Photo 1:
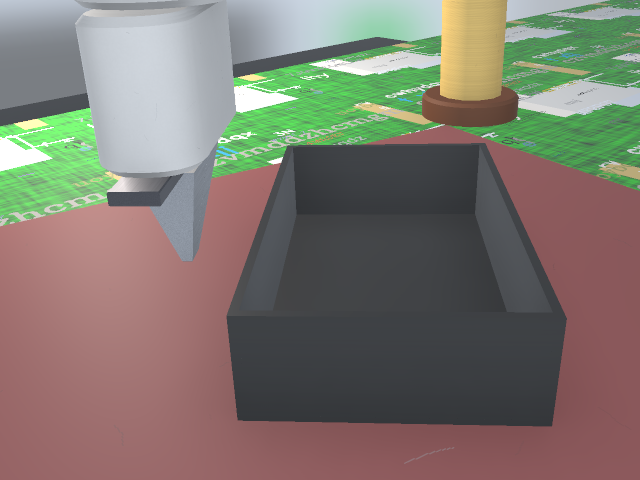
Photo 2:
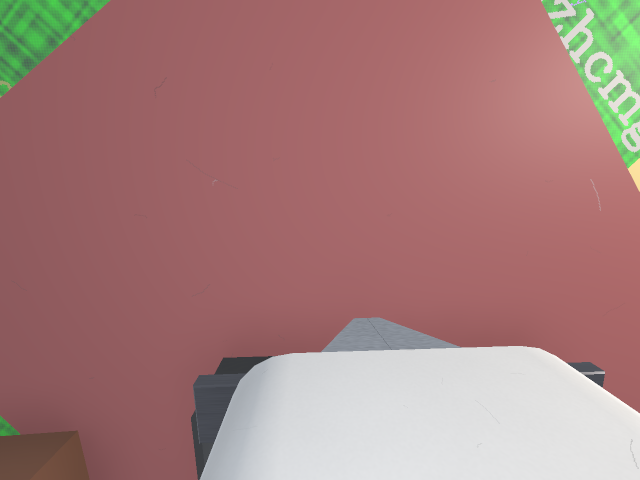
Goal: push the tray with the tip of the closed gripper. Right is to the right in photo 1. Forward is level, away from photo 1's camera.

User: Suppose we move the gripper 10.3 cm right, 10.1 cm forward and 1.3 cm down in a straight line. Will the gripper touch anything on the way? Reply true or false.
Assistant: true
